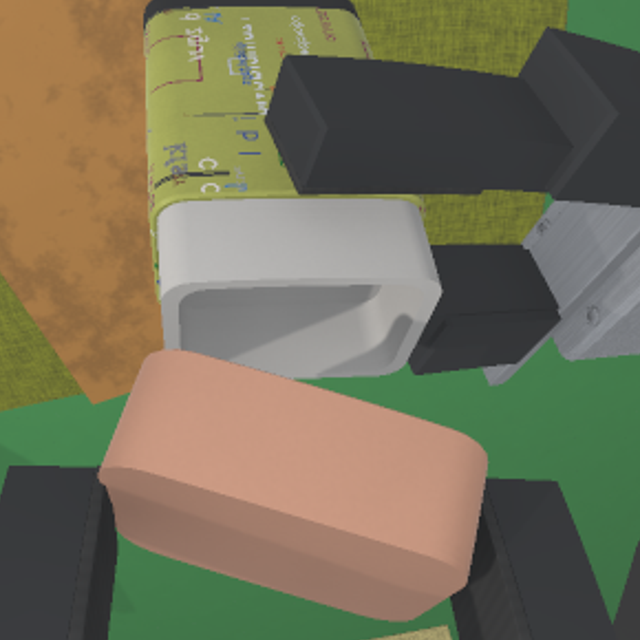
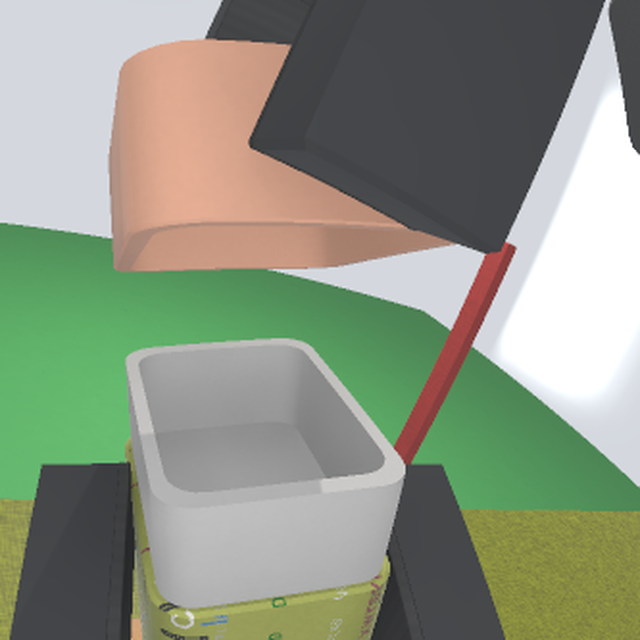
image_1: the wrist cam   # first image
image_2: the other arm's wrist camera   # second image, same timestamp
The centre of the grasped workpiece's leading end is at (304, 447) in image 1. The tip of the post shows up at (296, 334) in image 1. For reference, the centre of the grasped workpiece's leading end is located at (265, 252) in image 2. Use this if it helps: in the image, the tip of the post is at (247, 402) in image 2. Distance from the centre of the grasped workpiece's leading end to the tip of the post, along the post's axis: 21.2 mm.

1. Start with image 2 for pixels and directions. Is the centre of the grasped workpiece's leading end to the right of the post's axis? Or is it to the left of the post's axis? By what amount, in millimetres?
1.6 mm right
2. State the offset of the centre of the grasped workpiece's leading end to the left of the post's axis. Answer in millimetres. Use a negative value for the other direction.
-1.6
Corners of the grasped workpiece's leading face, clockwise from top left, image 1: (139, 336), (505, 445), (422, 531), (155, 451)
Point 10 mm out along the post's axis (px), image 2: (250, 337)
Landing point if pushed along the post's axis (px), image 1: (288, 328)
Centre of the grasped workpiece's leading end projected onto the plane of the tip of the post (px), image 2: (259, 396)
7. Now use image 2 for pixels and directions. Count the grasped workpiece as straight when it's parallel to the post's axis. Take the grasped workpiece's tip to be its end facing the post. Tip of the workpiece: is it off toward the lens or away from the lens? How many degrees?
Toward the lens, 21°
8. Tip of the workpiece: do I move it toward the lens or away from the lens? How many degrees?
Away from the lens, 21°
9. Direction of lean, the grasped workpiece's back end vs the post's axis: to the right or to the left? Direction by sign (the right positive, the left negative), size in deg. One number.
-4
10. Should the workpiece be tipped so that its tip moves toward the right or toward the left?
Its tip should move toward the left.
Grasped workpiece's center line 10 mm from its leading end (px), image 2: (260, 178)
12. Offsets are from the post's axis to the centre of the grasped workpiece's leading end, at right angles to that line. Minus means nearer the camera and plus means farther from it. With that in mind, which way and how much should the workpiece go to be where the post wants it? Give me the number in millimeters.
-2.2 mm
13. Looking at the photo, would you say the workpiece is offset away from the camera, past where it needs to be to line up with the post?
Yes
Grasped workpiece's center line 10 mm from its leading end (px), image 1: (287, 507)
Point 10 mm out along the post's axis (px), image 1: (304, 387)
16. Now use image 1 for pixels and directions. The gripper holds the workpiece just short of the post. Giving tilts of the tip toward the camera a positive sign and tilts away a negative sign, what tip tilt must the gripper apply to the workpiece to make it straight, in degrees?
+6°
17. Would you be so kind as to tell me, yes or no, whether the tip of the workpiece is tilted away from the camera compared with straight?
Yes
